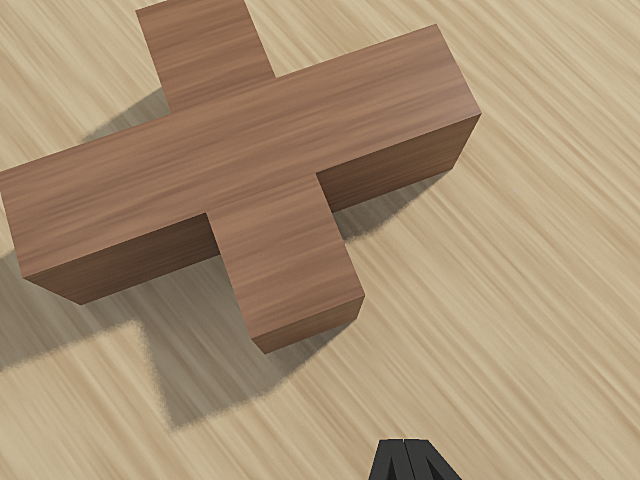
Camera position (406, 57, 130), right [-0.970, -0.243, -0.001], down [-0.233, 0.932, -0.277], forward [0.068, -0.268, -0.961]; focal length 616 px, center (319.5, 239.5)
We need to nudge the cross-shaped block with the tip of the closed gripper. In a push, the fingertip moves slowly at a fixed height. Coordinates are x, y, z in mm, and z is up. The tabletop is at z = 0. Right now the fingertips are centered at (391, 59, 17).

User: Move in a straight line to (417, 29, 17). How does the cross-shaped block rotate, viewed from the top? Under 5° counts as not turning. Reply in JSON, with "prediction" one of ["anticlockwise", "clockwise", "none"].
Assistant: {"prediction": "none"}

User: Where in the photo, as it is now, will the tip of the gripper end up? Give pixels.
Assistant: (299, 250)

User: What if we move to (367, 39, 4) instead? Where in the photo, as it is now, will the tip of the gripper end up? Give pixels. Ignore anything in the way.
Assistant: (531, 374)

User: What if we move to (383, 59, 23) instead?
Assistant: (456, 465)

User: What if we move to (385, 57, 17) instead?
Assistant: (436, 444)
